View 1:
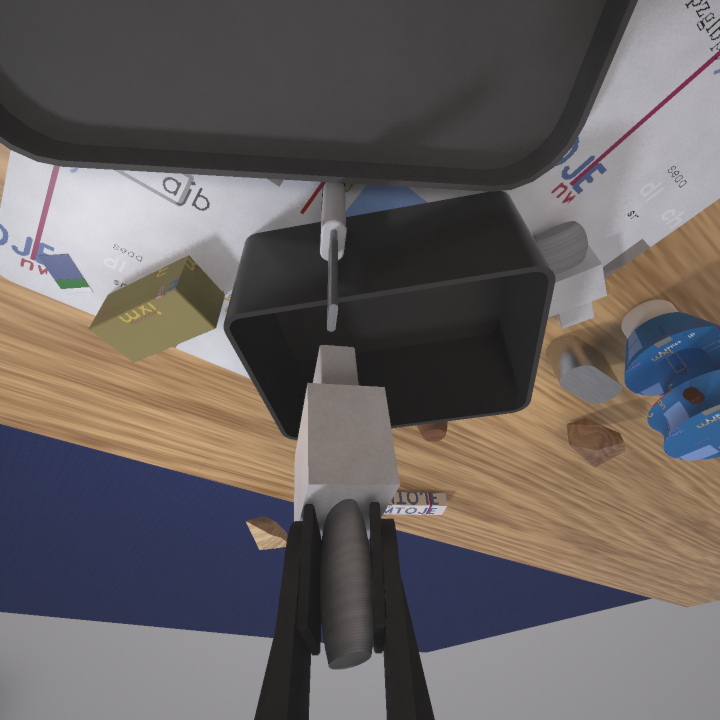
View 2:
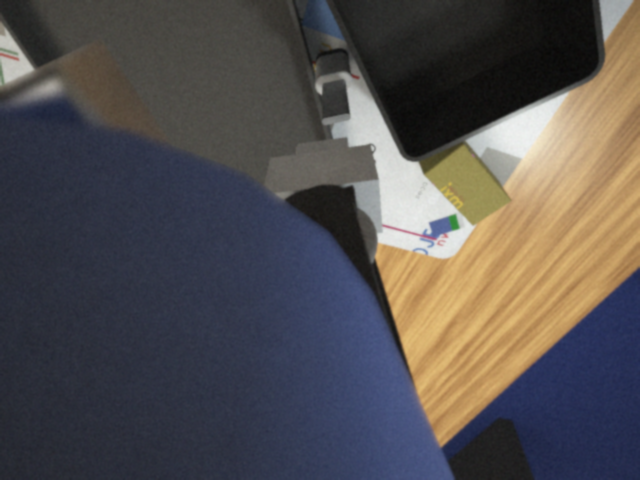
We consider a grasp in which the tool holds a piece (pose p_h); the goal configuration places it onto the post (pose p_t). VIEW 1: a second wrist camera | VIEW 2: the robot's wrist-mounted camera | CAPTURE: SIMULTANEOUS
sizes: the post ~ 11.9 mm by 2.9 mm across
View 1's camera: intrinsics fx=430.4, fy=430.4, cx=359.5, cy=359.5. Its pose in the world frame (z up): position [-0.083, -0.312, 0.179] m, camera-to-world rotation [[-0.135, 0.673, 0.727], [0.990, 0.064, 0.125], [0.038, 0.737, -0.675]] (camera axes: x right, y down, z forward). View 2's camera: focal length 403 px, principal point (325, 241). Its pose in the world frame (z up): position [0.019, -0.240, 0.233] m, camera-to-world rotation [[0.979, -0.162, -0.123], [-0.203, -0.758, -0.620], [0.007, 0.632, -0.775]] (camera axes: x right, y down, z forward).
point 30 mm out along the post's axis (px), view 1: (331, 390)
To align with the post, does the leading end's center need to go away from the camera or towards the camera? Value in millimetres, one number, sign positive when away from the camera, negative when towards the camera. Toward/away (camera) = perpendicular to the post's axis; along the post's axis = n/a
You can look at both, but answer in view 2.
-1.2
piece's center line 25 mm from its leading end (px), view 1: (337, 448)
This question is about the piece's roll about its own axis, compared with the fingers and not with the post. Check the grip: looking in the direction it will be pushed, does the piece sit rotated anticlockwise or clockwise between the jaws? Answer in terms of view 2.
It sits rotated clockwise between the jaws.
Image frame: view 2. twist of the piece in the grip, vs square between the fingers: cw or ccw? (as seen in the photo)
cw
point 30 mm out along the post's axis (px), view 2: (338, 153)
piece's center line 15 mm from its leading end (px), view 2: (324, 171)
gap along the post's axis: 26.3 mm
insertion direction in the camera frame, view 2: [-0.01, -0.63, 0.77]
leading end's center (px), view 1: (332, 368)
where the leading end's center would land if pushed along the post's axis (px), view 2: (323, 122)
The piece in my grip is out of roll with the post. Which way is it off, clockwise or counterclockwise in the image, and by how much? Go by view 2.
Clockwise, by 4°.
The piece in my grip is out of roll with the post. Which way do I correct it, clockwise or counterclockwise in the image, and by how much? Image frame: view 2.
Counterclockwise, by 4°.
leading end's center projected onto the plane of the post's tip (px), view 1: (332, 305)
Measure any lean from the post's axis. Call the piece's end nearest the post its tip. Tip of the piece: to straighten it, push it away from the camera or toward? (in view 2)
Toward
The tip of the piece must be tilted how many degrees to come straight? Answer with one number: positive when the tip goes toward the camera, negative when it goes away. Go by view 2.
+3°
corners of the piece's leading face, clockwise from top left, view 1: (320, 343), (355, 346), (343, 389), (311, 387)
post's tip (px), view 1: (332, 318)
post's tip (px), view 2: (336, 119)
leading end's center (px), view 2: (323, 152)
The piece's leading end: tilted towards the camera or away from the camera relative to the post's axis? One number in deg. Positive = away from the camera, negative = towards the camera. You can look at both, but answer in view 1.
-1
